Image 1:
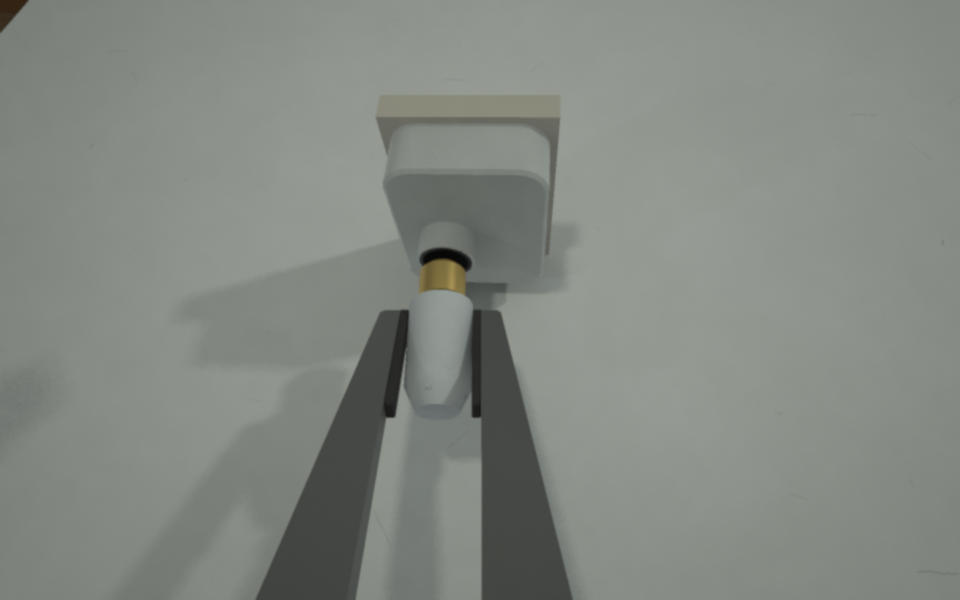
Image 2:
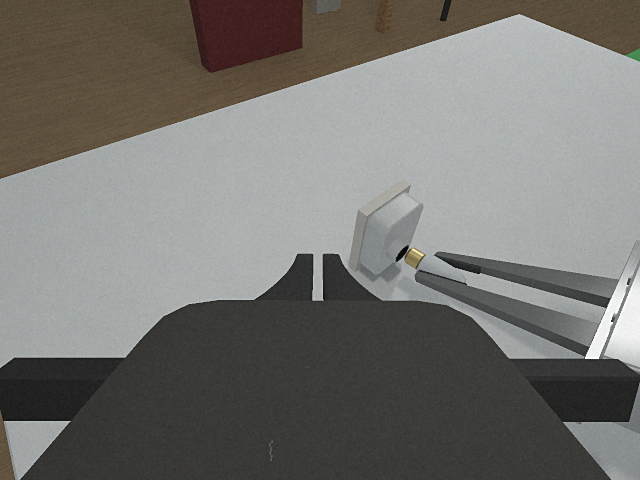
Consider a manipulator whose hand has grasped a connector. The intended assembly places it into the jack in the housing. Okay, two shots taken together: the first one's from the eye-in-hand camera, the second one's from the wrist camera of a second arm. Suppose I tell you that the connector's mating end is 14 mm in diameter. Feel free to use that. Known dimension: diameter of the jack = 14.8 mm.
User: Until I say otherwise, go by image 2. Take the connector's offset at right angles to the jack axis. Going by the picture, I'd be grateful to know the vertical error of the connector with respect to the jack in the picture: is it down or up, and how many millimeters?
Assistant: Up, 3 mm

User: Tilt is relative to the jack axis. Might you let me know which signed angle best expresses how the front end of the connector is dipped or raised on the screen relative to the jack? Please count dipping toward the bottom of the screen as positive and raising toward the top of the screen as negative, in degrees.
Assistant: +5°

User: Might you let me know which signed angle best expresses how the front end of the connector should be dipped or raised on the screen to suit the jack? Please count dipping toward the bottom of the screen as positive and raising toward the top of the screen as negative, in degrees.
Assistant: -5°

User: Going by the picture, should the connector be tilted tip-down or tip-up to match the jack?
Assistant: tip-up

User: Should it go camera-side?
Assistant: No.
